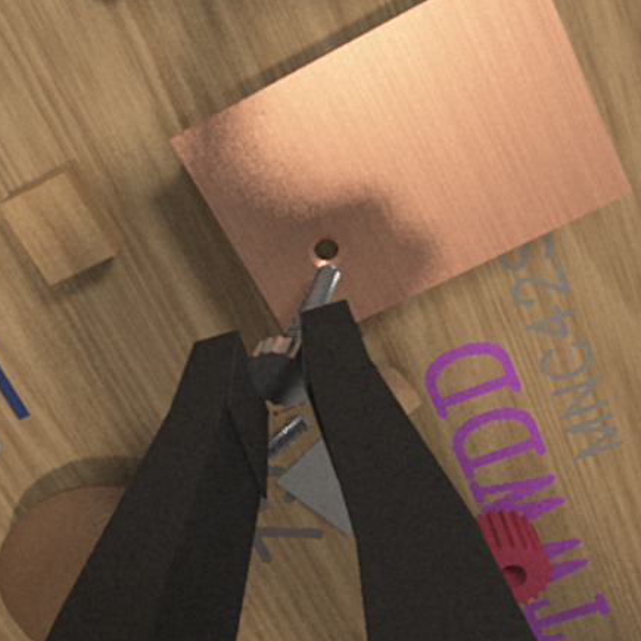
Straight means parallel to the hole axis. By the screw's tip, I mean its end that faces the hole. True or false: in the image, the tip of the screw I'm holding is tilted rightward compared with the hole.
True
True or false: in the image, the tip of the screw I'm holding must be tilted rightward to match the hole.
False
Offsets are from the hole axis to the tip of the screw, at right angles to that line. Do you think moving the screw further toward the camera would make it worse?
No
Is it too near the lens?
No
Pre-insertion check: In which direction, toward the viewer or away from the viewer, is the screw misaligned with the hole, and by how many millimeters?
Away from the viewer, 3 mm
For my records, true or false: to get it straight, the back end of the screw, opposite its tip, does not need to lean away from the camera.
True
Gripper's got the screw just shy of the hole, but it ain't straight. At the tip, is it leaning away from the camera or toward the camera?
Toward
